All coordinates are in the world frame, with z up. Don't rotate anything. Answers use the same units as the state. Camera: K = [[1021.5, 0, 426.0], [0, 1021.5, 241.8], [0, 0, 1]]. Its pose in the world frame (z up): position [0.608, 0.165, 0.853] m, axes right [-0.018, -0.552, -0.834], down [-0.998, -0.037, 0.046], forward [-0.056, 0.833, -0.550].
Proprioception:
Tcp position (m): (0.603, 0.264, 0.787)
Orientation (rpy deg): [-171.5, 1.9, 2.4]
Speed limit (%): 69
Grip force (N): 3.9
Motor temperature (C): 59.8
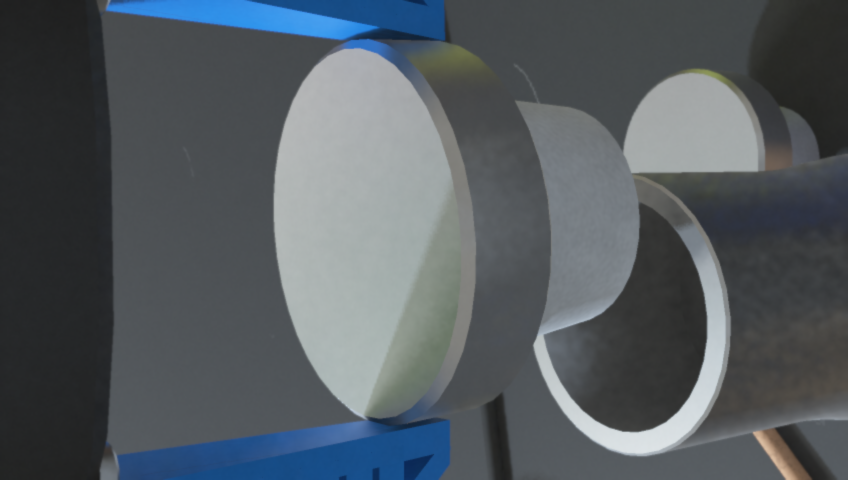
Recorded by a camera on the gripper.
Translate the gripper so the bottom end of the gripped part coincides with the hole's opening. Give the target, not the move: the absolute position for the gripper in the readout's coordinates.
(0.589, 0.264, 0.777)
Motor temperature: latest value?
59.8 C
